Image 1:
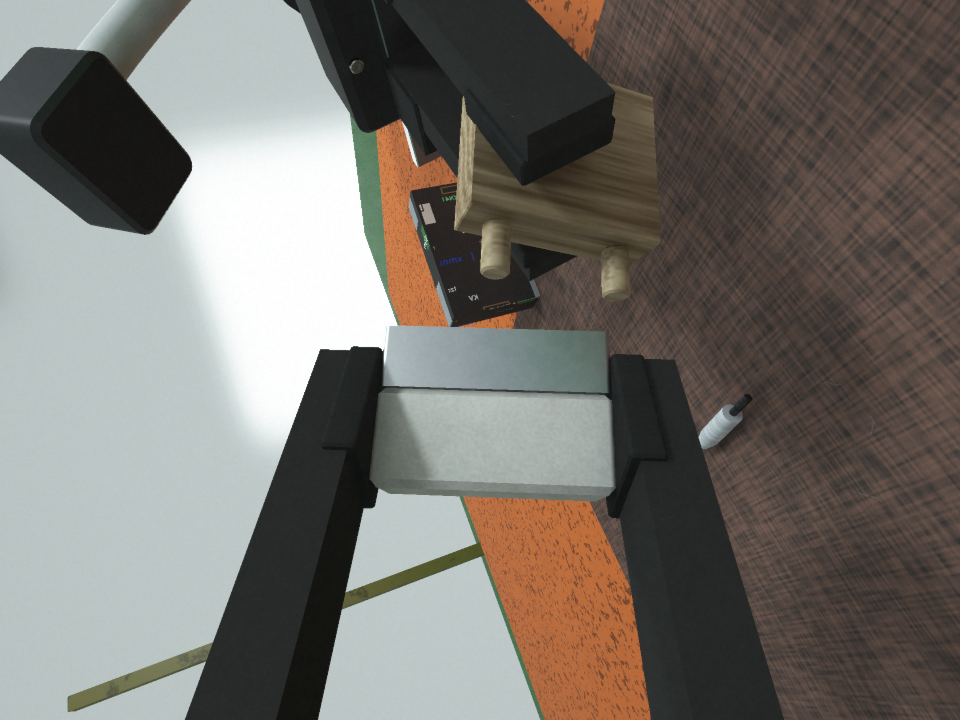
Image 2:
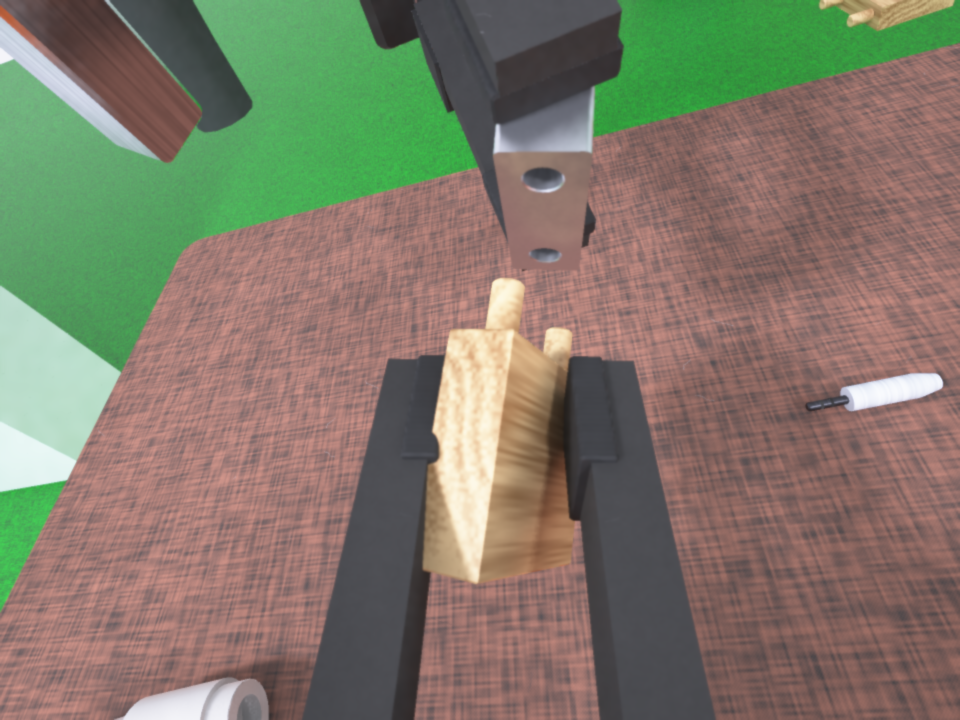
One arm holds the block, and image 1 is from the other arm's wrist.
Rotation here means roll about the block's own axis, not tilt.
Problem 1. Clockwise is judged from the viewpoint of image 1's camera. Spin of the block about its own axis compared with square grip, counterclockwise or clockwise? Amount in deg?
Clockwise, 25 degrees
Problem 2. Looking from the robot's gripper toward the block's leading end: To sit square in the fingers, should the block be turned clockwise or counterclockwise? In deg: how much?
Clockwise, 25 degrees
